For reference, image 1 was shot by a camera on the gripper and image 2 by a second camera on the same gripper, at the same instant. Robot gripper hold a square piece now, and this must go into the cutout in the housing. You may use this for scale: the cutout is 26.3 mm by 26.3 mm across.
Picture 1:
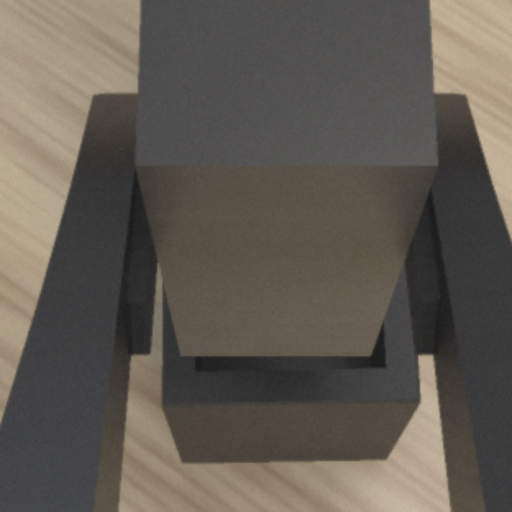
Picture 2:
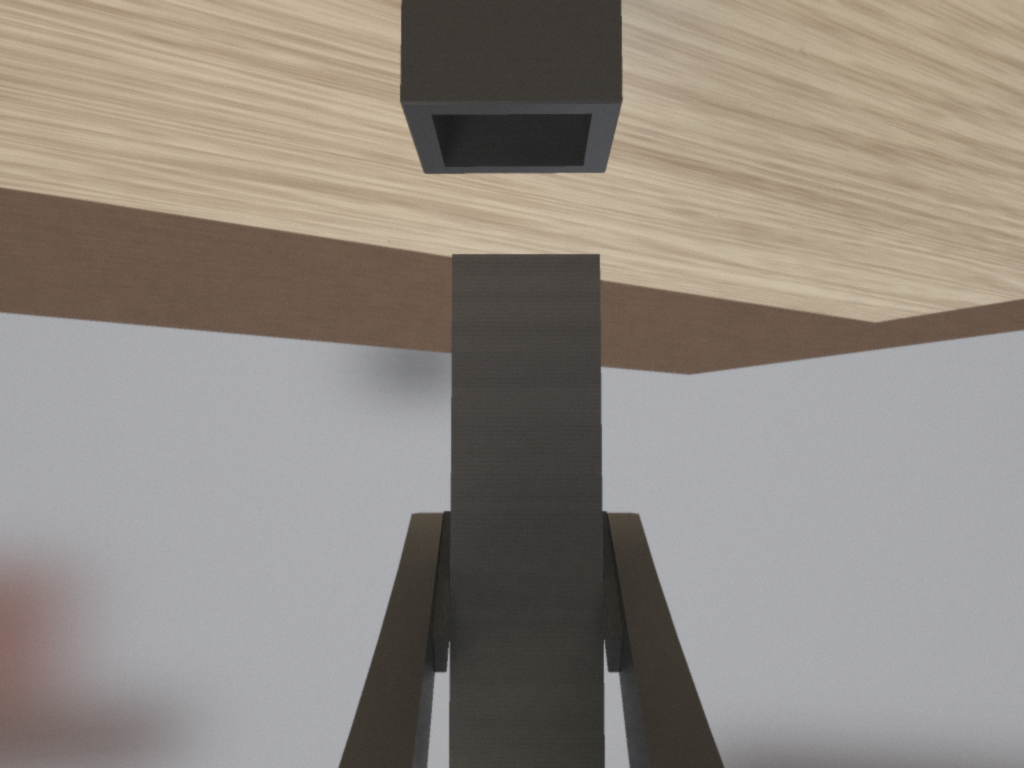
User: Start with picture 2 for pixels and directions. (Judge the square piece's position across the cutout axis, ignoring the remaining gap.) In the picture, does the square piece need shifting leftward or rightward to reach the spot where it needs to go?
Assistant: It needs shifting leftward.
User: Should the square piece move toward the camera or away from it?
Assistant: away
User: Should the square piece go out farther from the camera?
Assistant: Yes
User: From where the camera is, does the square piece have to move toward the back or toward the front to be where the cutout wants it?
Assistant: back
